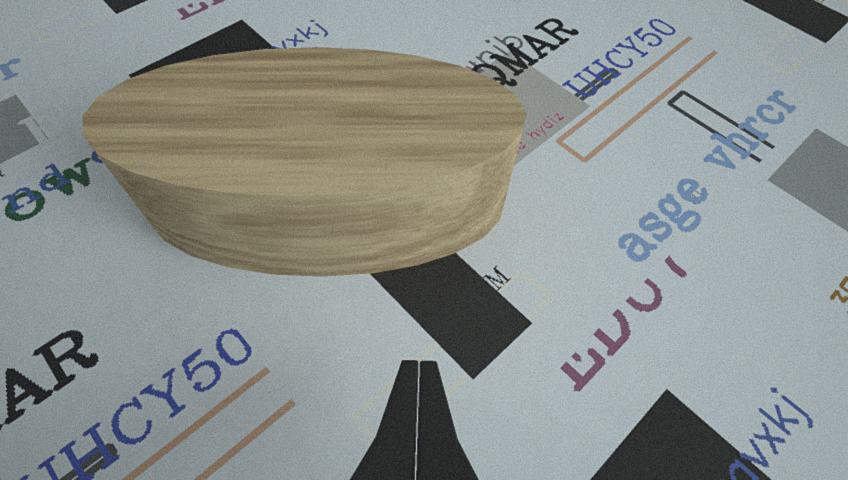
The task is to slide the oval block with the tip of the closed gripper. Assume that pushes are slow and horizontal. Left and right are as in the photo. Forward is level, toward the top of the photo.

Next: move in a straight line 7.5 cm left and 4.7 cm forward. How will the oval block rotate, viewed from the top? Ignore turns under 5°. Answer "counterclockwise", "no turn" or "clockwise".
no turn

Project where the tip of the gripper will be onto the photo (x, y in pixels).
(113, 189)

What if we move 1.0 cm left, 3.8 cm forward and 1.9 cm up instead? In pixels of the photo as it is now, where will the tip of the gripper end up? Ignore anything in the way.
(372, 173)

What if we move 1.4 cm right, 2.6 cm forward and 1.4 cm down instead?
(475, 295)
